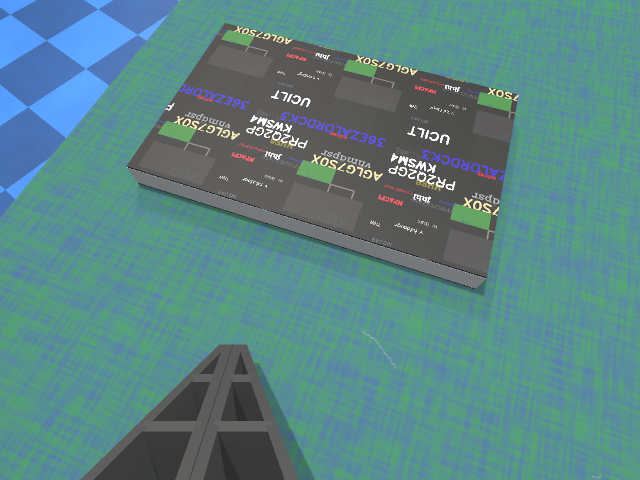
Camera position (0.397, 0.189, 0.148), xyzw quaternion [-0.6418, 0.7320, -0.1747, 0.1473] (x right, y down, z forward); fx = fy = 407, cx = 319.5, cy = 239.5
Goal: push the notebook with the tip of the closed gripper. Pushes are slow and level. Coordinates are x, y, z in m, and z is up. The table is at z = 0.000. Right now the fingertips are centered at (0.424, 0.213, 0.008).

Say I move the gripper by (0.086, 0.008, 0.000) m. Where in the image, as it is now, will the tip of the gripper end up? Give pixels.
(209, 159)

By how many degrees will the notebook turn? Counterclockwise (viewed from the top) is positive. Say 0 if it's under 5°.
-14

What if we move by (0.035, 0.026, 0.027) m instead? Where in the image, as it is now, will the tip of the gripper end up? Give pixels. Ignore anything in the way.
(130, 241)

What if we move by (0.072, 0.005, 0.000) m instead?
(216, 186)
